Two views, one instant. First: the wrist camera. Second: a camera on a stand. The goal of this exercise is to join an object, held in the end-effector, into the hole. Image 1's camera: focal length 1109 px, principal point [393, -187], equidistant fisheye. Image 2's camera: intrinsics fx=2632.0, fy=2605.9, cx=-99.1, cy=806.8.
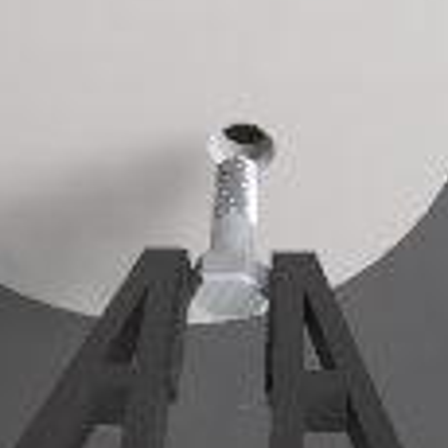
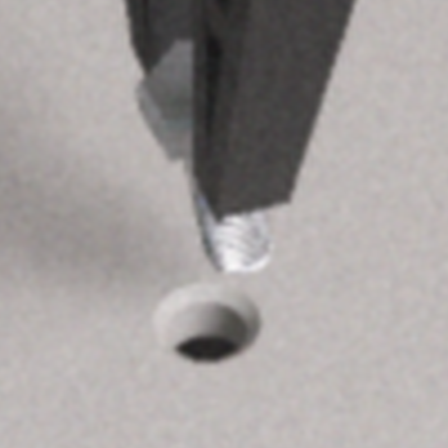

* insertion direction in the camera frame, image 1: [-0.05, -0.34, 0.94]
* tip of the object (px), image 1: [237, 169]
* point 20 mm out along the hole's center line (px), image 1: [232, 240]
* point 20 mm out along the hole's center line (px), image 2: [210, 163]
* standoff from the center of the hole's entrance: 8.5 mm
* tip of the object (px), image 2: [239, 250]
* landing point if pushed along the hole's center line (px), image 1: [241, 133]
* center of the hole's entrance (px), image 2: [207, 322]
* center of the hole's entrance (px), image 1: [241, 148]
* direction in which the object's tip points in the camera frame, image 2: [0.26, 0.45, 0.86]

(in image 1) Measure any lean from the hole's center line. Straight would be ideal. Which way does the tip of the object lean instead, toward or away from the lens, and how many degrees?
Toward the lens, 10.4°

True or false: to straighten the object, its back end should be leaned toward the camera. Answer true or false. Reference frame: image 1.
true
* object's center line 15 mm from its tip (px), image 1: [231, 256]
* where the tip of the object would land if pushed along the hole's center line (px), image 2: [237, 315]
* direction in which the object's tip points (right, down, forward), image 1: [-0.05, -0.51, 0.86]

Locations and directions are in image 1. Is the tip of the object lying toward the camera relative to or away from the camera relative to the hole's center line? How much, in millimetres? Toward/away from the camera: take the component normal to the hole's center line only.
2.8 mm toward

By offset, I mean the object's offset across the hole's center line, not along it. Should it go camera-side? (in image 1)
No.

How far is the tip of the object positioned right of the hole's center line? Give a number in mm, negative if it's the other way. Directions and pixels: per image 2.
2.7

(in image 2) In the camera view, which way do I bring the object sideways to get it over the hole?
To the left
